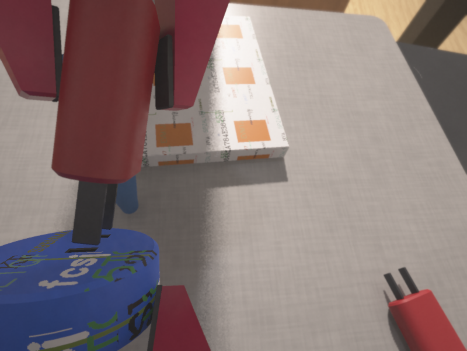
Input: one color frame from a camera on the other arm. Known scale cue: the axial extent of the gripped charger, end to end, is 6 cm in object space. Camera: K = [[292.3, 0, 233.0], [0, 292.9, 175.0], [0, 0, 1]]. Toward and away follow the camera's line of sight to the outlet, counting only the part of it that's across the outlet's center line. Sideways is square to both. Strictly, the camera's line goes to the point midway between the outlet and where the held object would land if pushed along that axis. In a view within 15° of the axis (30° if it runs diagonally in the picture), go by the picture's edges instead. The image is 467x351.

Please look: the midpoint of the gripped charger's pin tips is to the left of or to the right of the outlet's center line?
Right

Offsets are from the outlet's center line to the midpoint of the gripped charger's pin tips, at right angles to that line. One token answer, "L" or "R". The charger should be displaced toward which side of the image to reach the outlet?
L

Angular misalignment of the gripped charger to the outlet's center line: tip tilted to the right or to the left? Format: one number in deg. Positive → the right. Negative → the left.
-9

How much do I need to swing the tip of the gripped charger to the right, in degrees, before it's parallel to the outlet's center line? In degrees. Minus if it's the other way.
9

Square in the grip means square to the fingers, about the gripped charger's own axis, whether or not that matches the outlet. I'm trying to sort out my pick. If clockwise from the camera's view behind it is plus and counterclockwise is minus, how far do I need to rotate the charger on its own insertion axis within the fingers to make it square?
-30°

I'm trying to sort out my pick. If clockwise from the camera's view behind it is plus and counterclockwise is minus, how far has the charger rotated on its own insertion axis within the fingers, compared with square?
30°

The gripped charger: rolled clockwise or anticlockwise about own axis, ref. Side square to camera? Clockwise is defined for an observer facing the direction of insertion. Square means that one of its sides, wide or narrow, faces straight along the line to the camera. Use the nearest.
Clockwise

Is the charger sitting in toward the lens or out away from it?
in

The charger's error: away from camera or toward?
Toward the camera.
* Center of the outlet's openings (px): (89, 242)
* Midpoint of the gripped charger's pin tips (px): (93, 235)
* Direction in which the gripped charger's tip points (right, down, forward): [-0.17, 0.98, 0.10]
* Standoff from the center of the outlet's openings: 6.3 mm
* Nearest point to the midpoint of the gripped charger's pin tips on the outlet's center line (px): (88, 223)
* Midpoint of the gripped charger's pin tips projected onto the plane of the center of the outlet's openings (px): (94, 257)
